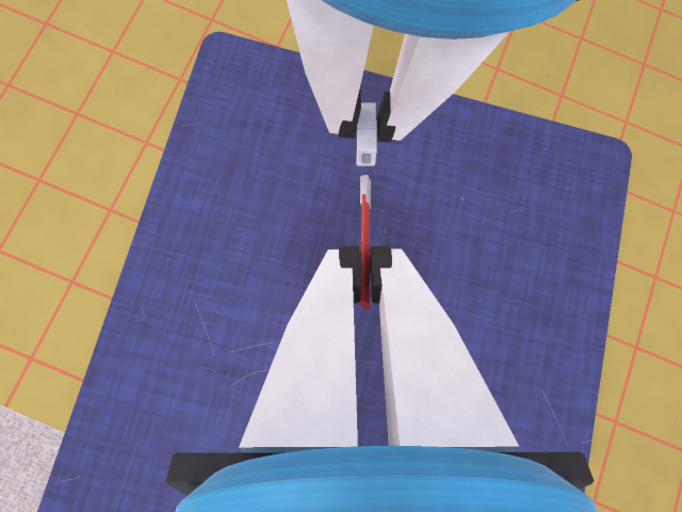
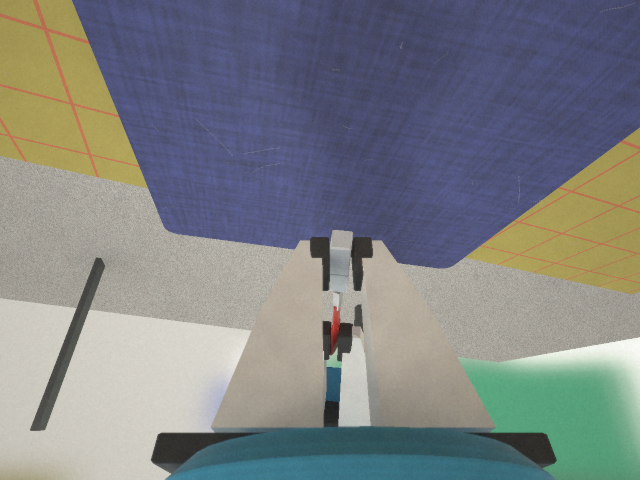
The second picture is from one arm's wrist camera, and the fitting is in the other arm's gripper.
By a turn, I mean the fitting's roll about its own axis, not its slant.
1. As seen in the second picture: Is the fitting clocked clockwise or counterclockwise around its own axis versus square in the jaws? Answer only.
clockwise

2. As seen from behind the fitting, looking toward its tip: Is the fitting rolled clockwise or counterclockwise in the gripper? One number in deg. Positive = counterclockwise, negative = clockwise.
17

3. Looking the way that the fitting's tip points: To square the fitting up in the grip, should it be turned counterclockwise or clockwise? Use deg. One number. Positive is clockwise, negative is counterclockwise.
17
